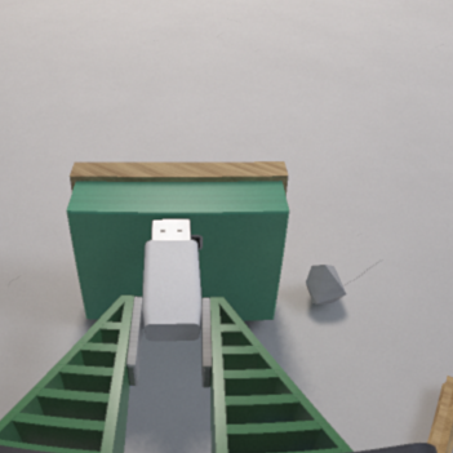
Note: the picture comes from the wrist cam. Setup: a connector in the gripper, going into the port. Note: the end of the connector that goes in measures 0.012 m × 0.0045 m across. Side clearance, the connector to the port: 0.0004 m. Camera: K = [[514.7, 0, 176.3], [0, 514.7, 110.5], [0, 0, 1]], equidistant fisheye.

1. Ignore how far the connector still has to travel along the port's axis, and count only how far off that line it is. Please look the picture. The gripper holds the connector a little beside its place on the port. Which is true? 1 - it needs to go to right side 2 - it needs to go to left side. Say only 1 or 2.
1

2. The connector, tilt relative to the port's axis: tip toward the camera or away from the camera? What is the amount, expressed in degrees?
0°

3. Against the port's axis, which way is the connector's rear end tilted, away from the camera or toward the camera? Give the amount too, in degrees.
0°

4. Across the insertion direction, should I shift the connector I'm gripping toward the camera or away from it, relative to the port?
I should shift it away from the camera.

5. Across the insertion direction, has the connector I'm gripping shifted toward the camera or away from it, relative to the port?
It has shifted toward the camera.

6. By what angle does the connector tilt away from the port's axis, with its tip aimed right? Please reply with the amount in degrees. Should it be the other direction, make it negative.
-2

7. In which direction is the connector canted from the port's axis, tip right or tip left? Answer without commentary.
Left

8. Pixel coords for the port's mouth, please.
[181, 242]

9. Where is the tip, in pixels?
[171, 225]

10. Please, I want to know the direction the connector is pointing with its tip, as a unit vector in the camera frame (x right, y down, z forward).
[-0.02, -0.43, 0.90]

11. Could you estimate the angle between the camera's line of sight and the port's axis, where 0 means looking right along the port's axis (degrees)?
41°

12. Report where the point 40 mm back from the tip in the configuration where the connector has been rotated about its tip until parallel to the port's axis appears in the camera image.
[166, 317]

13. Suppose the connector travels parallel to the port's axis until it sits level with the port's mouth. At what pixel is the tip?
[171, 222]

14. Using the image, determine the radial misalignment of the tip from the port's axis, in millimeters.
9.2 mm
